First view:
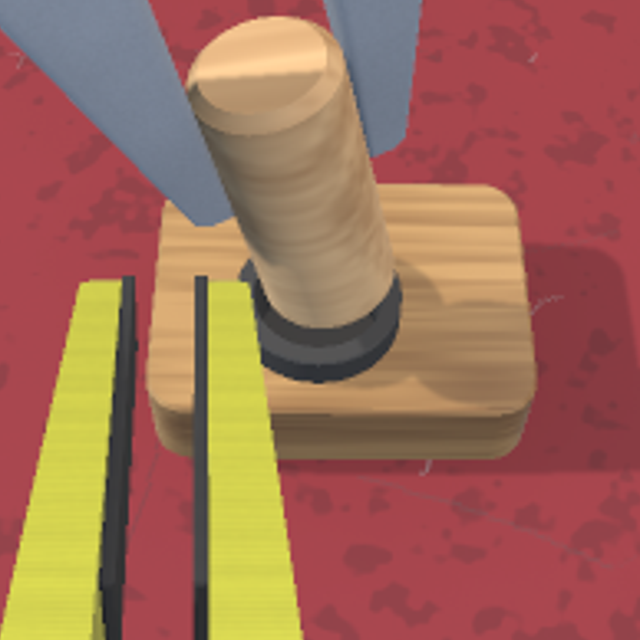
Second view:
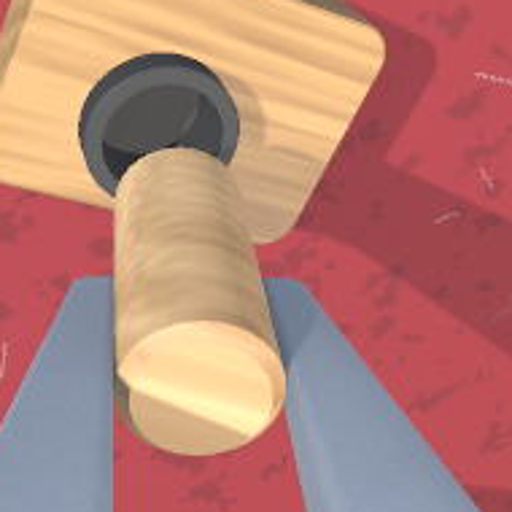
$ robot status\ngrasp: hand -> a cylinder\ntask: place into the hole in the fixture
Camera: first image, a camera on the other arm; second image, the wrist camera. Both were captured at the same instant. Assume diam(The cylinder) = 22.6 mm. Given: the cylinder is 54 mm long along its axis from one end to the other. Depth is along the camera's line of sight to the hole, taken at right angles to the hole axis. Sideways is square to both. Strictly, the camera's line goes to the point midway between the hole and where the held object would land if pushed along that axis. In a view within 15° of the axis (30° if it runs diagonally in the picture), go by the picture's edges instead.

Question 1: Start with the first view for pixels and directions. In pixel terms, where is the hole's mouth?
(318, 292)
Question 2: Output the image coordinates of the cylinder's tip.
(330, 278)
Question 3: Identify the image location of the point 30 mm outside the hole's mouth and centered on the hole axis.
(320, 187)
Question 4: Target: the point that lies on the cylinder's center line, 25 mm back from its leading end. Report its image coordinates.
(302, 189)
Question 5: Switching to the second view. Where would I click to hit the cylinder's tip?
(176, 198)
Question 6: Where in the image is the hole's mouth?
(163, 140)
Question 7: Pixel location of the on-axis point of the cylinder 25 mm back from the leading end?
(185, 276)
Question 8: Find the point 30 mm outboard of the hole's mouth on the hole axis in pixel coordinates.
(205, 228)
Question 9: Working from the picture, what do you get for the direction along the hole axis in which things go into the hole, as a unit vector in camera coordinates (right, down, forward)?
[-0.18, -0.49, 0.85]
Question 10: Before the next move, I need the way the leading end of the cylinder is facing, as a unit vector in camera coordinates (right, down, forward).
[0.01, -0.45, 0.89]
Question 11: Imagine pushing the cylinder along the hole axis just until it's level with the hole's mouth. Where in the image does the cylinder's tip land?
(161, 165)
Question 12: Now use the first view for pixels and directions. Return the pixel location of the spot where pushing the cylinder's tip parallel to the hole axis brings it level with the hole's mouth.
(329, 316)
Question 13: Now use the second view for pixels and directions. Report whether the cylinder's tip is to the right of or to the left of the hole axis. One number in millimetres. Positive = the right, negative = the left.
-2.2
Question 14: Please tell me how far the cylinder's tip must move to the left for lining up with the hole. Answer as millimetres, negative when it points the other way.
-2.2
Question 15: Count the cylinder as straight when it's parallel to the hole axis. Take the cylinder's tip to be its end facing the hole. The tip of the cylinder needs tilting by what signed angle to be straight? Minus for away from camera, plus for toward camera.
+7.3°
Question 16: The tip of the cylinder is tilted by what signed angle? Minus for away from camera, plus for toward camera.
-7.3°
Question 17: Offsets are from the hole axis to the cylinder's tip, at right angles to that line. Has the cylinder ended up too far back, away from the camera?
Yes
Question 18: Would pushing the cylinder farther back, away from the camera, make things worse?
Yes
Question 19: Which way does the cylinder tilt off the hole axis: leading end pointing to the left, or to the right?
right
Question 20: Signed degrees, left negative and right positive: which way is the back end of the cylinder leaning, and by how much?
-8.6°
